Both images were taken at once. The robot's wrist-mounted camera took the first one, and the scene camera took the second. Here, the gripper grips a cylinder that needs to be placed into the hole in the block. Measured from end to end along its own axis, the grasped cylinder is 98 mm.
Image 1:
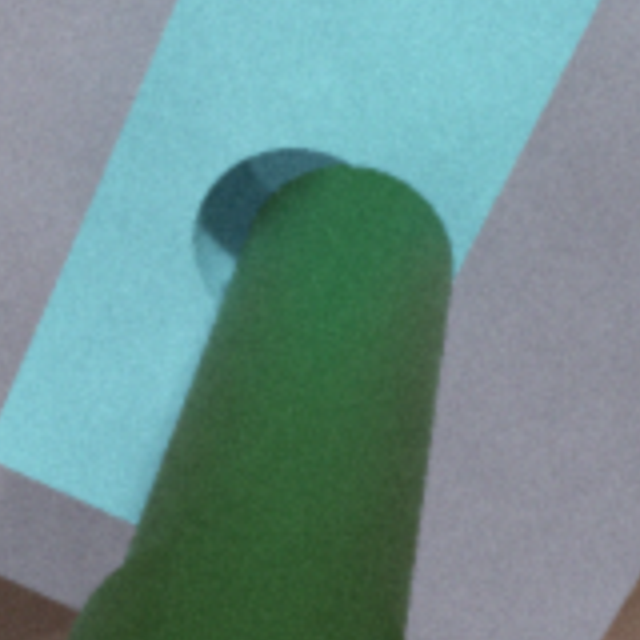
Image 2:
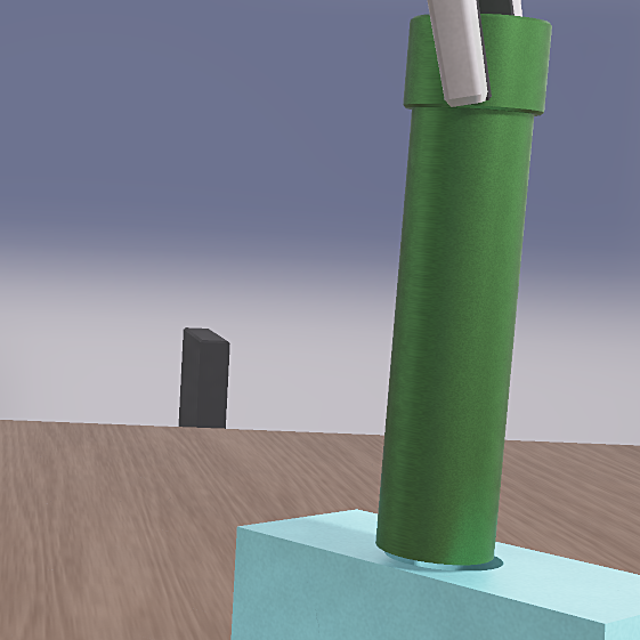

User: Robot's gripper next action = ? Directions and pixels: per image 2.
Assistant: Move the cylinder 0.18 cm to the right and 0.54 cm further from the camera. Then guide it straight in.
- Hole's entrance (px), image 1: (296, 247)
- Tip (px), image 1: (348, 264)
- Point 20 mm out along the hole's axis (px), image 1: (269, 326)
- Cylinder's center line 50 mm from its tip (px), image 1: (292, 483)
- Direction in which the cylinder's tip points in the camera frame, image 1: [0.15, -0.38, 0.91]
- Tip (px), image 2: (434, 549)
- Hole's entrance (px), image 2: (443, 557)
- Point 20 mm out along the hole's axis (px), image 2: (450, 453)
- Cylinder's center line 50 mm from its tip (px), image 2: (457, 284)
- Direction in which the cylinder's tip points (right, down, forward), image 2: [-0.06, 0.99, 0.09]
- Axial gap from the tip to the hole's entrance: 0.24 cm
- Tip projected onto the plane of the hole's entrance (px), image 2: (433, 562)
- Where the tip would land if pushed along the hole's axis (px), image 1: (350, 255)
